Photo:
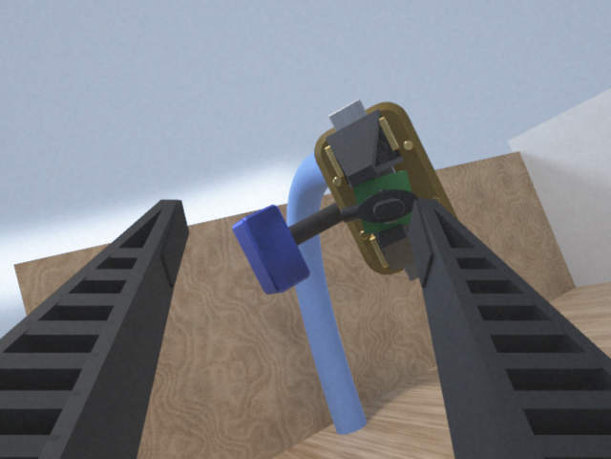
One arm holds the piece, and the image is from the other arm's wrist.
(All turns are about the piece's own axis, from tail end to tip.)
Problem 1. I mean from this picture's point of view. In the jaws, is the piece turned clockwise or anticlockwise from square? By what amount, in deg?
12 degrees clockwise
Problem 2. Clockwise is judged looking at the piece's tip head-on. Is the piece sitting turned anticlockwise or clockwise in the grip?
clockwise
